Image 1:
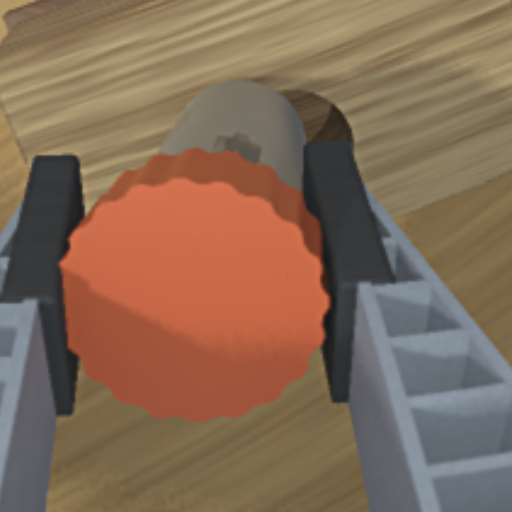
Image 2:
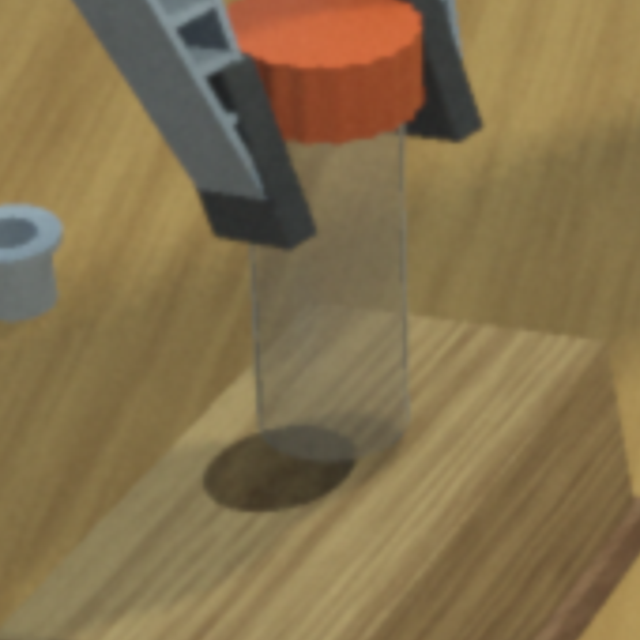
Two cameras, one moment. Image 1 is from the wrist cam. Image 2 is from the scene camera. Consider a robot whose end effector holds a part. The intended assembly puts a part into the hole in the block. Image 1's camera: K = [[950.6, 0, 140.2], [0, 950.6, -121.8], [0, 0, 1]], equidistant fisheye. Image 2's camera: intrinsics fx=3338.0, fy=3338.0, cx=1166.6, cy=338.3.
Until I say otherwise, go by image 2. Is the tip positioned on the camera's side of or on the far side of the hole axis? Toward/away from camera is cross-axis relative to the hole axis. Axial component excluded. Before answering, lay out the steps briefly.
Image 2: tip at (334, 424), hole at (280, 468)
Image 1: tip at (239, 143), hole at (289, 151)
Let g be the gap along the axis, d the offset away from image 2's camera, and s the offset to the right in image 2
s ≈ 10.3 mm
In image 2 it looks 5.2 mm out along the axis: 0.84 g + 0.54 d - 0.01 s = 5.2
In image 1 it looks -8.8 mm across the axis (right is positive): -0.74 d - 0.67 s = -8.8
Solving: g = 4.7 mm, d = 2.6 mm
Answer: Far side
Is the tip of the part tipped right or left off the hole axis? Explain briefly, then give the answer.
Tip at (334, 424)
50 mm back along its center line: (325, 168)
If it were straight, that would be at (277, 171)
The difference has a component of 47.1 px right
At about 6.3 px/mm, that's 47.1 / 6.3 = 7.5 mm
Its back end leans asin(7.5 / 50) = 9° that way, so its tip points left
Answer: Left
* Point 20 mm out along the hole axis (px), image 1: (299, 191)
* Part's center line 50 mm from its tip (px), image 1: (213, 231)
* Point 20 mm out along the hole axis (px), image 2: (257, 370)
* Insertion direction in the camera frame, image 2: [0.05, 0.84, 0.54]
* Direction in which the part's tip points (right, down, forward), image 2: [-0.10, 0.85, 0.52]
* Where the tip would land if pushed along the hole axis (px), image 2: (339, 446)
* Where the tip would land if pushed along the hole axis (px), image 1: (238, 135)
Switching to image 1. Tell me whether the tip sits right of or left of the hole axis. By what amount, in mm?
Left, 9.2 mm
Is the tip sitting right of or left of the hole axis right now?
Left
